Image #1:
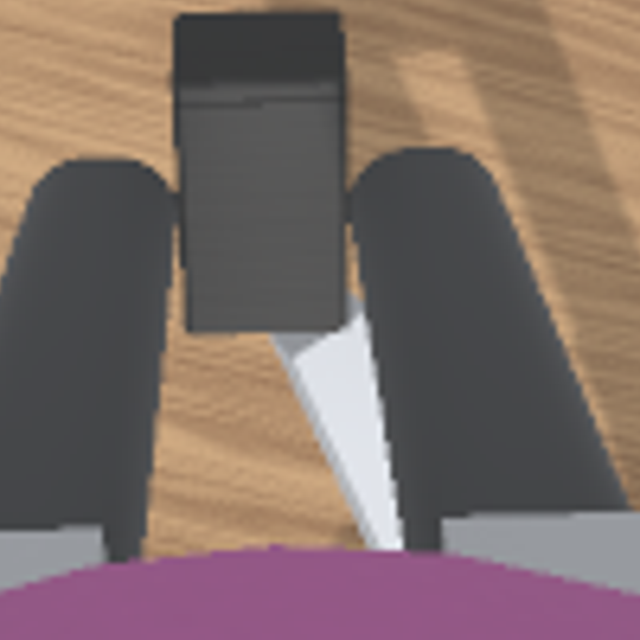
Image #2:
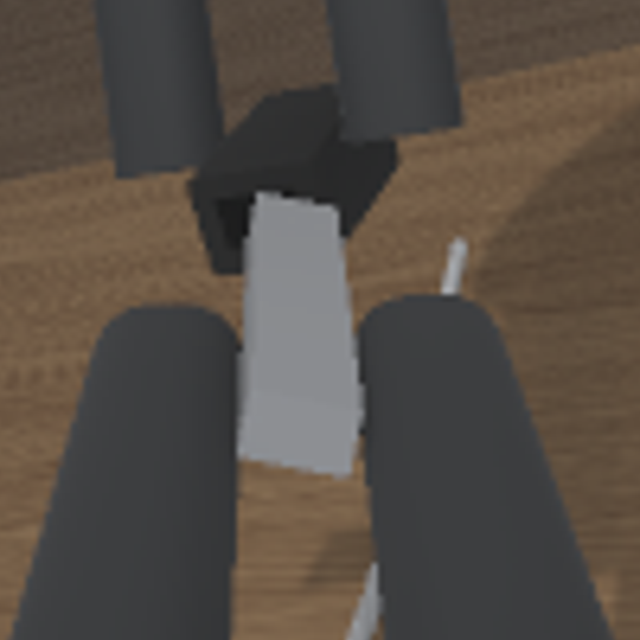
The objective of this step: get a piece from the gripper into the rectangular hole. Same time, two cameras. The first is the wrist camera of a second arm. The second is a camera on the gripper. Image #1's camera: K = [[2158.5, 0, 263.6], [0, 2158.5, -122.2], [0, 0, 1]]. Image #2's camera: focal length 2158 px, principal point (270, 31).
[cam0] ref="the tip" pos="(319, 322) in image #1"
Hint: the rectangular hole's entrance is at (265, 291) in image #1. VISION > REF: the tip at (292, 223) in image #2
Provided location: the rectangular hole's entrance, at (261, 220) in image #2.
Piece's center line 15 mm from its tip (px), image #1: (376, 446)
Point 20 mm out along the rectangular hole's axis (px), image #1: (270, 454)
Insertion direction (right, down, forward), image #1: [-0.02, -0.88, -0.48]
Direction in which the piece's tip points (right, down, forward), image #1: [-0.37, -0.86, -0.36]
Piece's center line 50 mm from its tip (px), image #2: (297, 364)
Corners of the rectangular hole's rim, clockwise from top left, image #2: (214, 199), (294, 187), (309, 240), (229, 251)
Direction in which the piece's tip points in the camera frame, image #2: [0.00, -0.14, 0.99]
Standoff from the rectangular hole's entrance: 4 mm
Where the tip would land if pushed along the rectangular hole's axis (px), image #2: (302, 210)
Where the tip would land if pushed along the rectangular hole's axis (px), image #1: (319, 292)

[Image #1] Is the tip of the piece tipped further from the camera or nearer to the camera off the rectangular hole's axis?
Further

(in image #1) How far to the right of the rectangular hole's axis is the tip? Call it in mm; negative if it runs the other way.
+5

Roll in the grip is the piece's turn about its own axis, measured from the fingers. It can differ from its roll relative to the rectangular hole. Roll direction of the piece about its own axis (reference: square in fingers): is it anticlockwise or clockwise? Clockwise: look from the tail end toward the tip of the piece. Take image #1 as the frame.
Clockwise

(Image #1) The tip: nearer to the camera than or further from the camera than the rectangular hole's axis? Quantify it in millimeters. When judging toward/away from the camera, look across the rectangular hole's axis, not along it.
0 mm

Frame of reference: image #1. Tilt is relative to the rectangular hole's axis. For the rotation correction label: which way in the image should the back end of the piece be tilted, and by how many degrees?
Left, 20°

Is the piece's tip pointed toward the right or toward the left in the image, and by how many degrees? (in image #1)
Toward the left, 20°

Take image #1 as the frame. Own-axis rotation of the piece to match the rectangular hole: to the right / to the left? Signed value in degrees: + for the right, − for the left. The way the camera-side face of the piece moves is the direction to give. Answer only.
-26
